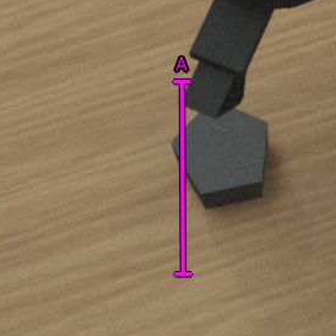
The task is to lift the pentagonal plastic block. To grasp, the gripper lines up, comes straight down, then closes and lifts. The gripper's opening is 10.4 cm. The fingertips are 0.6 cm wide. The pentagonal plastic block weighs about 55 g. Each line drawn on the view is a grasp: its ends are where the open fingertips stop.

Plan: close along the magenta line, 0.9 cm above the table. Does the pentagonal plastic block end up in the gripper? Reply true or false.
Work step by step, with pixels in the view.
Open fingertips: [181, 81] and [183, 274]
Way in: clear.
The fingers overlap it by 2.9 cm from their tips.
They only catch its edge, so the first finger pushes it aside.
Answer: false
